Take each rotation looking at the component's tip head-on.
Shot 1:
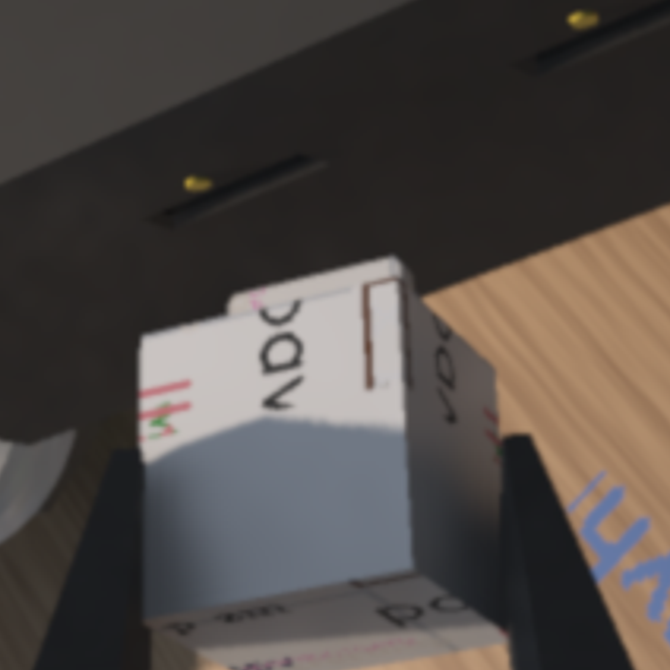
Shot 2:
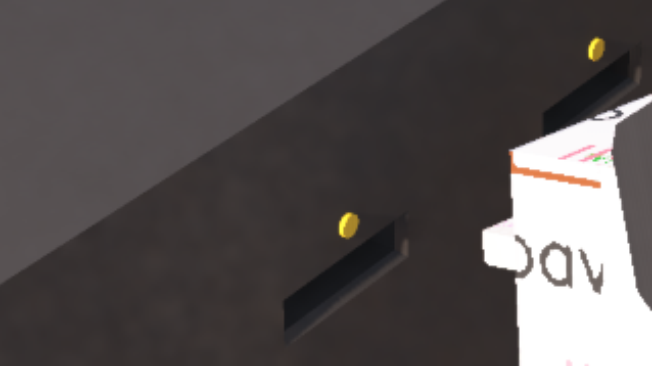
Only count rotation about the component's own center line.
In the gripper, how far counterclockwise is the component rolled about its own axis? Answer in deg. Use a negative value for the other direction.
-25
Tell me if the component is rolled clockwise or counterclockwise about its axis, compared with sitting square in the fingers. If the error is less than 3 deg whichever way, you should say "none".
clockwise
